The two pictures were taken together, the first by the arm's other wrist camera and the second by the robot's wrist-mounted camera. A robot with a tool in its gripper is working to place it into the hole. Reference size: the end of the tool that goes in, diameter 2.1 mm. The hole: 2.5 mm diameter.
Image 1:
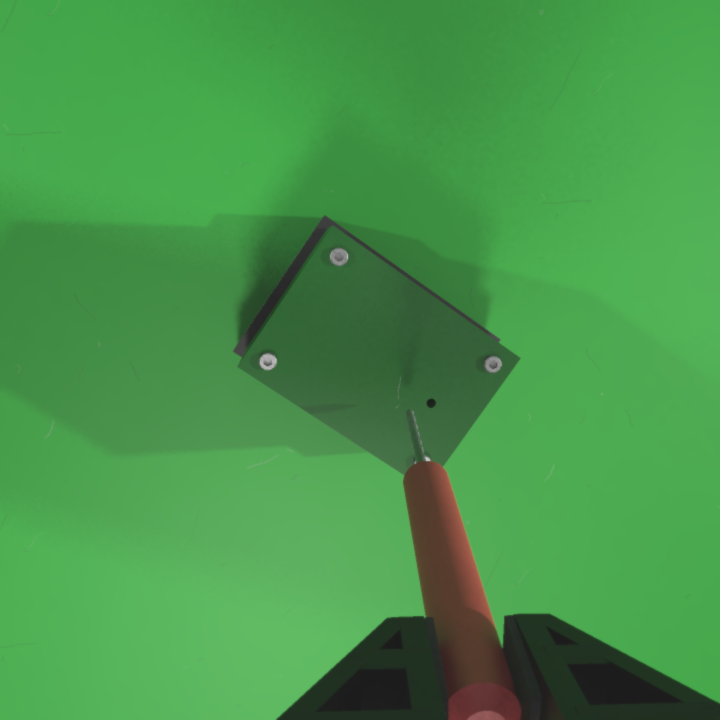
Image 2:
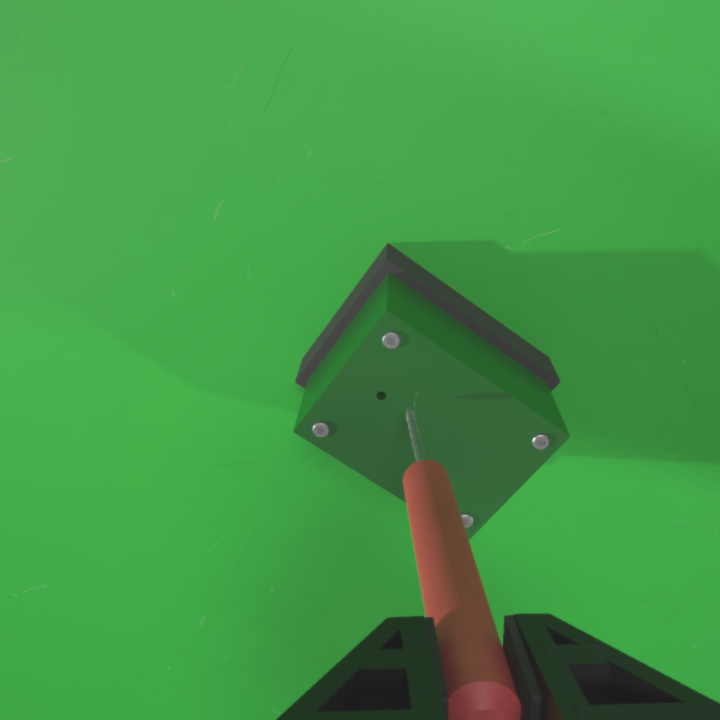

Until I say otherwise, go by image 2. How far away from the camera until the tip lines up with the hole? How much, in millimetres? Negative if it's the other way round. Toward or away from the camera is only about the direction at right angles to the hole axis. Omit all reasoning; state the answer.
-0.1

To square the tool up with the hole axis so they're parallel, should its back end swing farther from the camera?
Yes

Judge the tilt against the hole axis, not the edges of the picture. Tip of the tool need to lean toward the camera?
Yes
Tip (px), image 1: [408, 409]
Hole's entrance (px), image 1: [431, 403]
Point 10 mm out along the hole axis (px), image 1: [438, 412]
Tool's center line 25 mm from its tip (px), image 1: [418, 449]
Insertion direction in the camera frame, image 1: [-0.09, -0.16, 0.98]
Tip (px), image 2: [408, 408]
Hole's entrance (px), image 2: [381, 395]
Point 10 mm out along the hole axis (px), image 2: [380, 414]
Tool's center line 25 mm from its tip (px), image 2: [418, 448]
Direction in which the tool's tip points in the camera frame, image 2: [-0.02, -0.29, 0.96]
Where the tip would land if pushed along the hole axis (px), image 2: [408, 396]
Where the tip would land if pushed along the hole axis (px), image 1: [404, 403]

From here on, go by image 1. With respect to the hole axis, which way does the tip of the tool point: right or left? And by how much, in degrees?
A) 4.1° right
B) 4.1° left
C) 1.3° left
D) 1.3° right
A

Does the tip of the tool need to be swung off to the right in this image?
No.
